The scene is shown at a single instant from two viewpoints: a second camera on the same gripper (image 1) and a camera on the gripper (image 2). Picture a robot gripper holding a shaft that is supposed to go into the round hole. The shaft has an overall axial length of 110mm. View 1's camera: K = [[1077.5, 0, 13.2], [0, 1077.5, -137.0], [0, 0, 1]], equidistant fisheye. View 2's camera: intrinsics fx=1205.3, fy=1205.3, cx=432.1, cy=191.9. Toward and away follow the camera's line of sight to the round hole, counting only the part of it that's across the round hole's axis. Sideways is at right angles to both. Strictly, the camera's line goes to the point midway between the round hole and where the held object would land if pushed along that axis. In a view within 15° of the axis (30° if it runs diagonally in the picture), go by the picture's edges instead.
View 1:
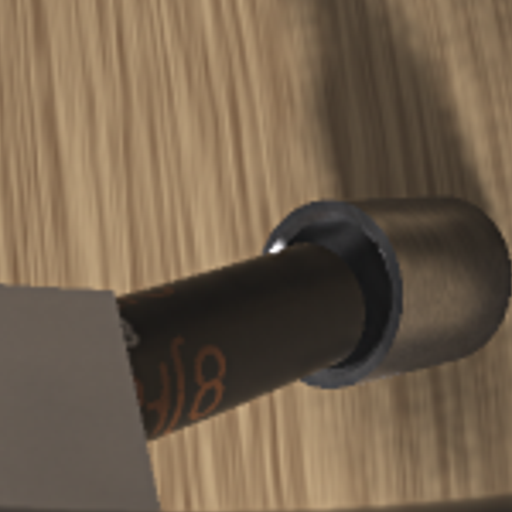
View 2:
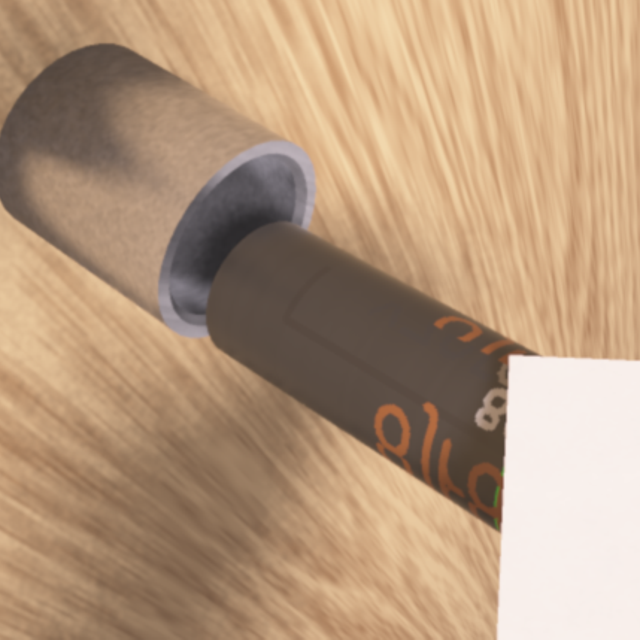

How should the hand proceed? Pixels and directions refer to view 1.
Swing the shaft's back end 9° toward the top of the picture, pivoting on its leading end. Move the shaft 5 mm away from the viewer. Then push it straight in.
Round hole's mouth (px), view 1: (324, 294)
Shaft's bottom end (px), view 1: (312, 305)
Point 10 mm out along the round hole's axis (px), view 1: (285, 299)
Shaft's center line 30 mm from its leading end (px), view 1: (180, 353)
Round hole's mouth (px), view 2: (241, 240)
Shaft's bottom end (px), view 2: (263, 289)
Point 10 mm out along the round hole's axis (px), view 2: (291, 272)
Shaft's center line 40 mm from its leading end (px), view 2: (480, 418)
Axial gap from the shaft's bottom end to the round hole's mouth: 9 mm
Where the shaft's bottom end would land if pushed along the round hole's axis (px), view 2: (217, 259)
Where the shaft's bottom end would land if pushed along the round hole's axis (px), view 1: (346, 300)
